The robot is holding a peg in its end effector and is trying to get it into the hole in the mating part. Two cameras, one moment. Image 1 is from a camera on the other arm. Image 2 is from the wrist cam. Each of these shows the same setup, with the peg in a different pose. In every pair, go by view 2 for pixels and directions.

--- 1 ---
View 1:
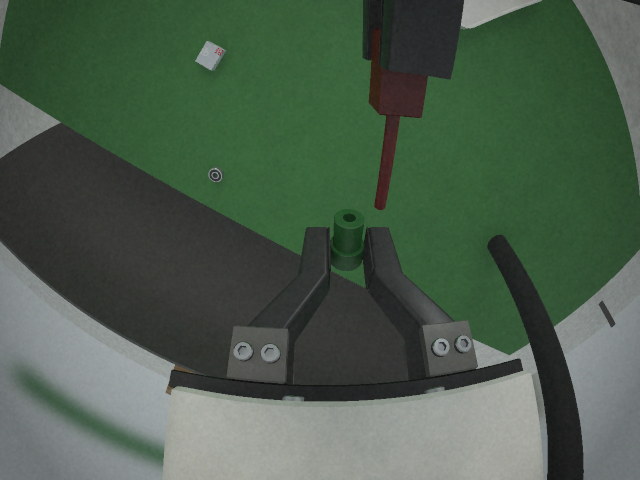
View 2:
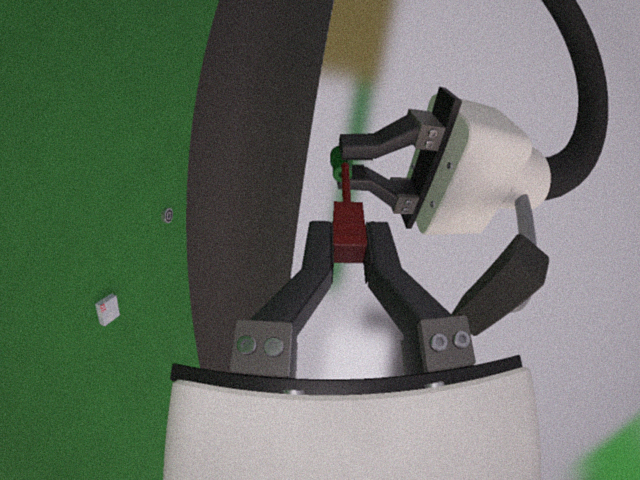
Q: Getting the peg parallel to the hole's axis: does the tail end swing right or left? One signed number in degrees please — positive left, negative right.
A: -1
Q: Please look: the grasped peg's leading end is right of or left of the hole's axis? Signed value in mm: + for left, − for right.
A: -2
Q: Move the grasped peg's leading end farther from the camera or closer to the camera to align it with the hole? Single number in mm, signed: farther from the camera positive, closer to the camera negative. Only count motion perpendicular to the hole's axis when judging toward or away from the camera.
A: +11
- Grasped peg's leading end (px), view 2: (344, 165)
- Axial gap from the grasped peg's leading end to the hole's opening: 6 mm

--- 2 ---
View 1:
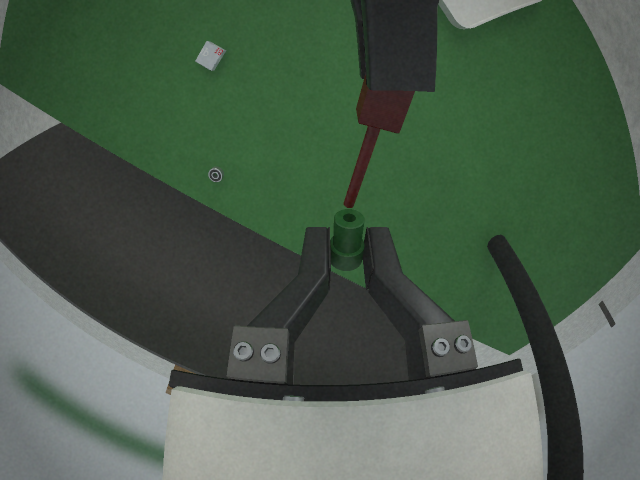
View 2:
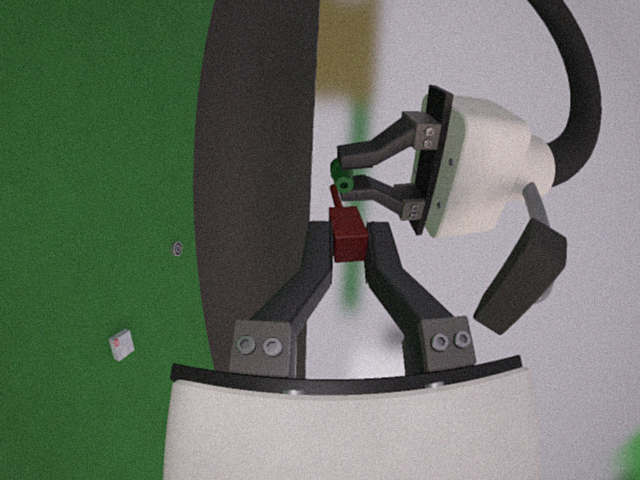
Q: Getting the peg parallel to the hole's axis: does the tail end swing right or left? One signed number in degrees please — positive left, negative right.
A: +5
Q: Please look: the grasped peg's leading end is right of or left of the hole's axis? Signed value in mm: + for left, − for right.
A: +7
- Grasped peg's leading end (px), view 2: (332, 187)
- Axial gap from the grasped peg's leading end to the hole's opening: 1 mm

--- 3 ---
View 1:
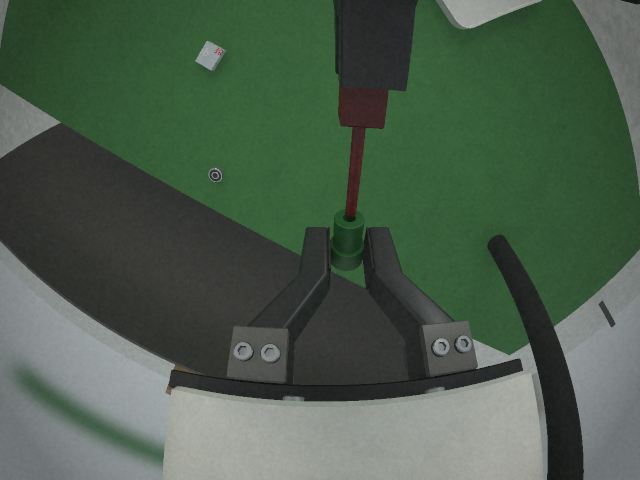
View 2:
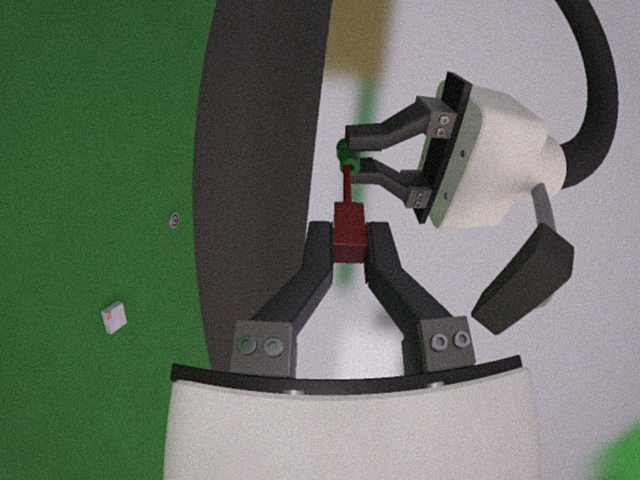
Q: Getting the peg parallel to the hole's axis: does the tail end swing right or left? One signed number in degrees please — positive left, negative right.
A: -2
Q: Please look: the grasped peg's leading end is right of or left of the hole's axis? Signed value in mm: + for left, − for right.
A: +2
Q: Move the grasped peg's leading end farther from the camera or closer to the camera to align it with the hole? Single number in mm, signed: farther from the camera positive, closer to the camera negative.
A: +1
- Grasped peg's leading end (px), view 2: (346, 167)
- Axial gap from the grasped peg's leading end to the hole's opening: 0 mm

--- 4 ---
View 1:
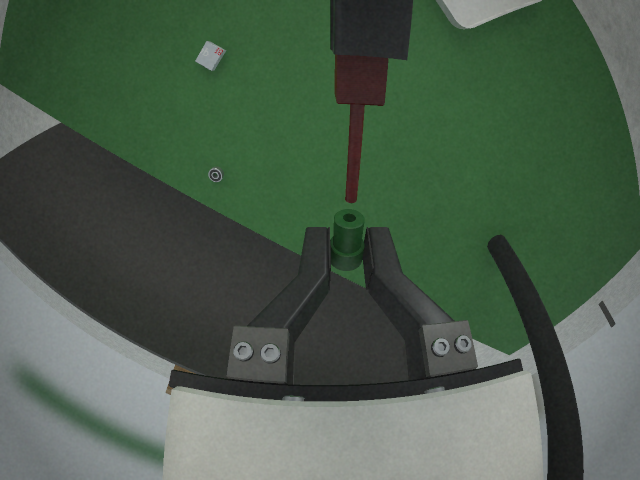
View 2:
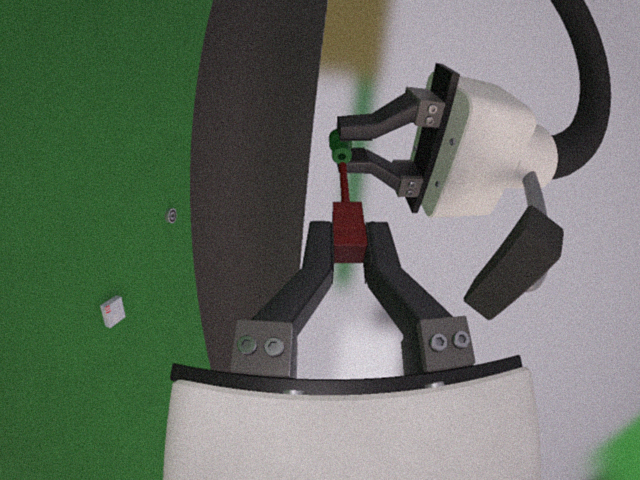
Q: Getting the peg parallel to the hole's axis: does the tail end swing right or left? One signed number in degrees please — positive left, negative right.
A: 0
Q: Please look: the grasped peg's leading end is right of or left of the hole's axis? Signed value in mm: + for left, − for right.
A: 0
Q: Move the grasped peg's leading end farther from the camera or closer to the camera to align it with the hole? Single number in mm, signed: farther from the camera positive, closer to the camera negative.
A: 0
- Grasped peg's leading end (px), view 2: (342, 164)
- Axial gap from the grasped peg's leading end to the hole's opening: 8 mm

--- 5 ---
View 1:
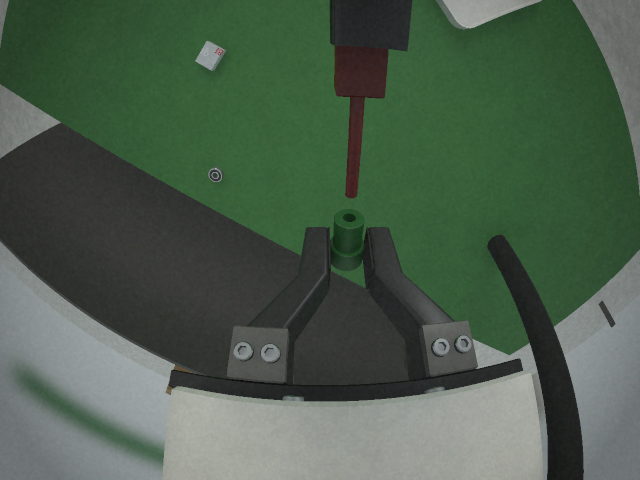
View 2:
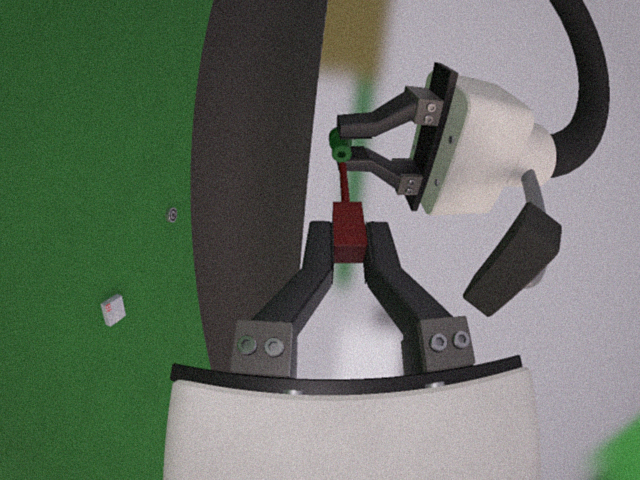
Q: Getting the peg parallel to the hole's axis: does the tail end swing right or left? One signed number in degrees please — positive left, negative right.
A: 0
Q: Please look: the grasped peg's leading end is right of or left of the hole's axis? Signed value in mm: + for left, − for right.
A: 0
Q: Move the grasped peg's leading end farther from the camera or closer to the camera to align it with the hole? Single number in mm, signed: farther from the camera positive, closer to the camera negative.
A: 0
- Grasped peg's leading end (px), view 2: (342, 164)
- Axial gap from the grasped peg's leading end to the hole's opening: 11 mm
